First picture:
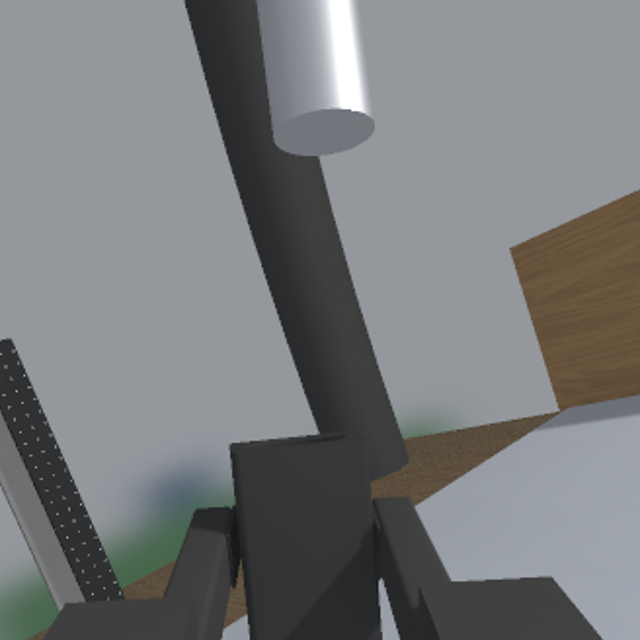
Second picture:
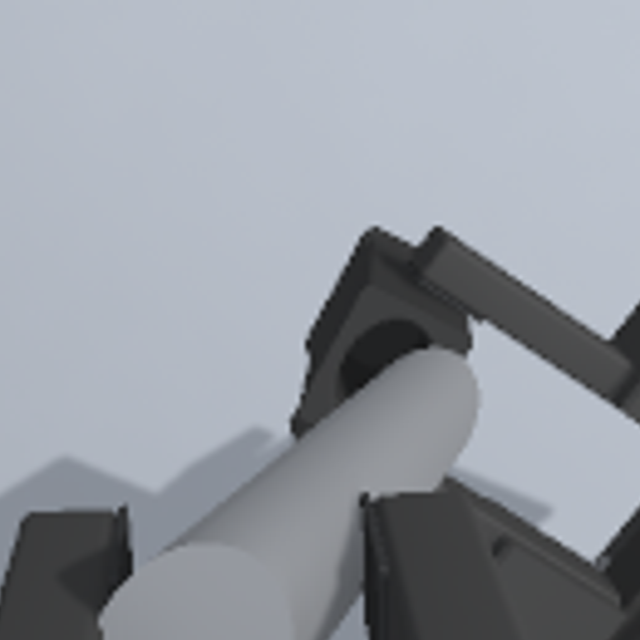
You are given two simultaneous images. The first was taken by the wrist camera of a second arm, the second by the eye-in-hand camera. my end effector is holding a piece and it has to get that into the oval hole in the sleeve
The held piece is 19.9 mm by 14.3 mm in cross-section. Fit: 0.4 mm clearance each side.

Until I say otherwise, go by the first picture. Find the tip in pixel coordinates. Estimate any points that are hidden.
(324, 133)

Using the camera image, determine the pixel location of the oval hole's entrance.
(294, 441)

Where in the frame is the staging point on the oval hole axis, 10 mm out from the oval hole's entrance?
(289, 392)

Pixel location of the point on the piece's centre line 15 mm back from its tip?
(314, 60)

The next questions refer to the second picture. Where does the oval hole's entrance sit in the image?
(384, 377)

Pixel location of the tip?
(417, 418)

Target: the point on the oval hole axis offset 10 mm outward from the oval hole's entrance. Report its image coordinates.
(383, 393)

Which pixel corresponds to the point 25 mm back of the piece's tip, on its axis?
(378, 459)

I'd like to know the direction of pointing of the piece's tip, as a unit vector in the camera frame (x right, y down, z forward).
[0.31, -0.17, 0.93]

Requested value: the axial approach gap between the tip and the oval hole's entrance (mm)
58.9

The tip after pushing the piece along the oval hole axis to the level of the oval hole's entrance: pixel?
(413, 317)

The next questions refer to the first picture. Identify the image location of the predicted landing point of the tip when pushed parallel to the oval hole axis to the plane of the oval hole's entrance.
(348, 435)

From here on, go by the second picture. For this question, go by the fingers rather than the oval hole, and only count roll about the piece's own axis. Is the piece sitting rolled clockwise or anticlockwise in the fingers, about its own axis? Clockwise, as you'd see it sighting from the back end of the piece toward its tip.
Clockwise

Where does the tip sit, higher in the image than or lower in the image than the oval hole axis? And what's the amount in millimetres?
10.6 mm higher

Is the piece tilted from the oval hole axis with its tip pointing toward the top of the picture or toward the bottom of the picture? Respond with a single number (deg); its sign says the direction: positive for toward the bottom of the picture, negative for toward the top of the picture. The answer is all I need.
5

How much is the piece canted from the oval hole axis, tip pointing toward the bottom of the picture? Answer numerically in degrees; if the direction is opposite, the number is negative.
5

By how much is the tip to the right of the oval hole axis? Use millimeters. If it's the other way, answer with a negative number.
4.5

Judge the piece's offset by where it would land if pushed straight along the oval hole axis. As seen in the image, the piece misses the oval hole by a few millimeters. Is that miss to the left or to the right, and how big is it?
To the right, 4.5 mm

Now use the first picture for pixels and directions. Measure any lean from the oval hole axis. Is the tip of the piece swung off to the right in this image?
Yes.

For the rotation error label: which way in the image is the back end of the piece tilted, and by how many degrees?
Left, 2°
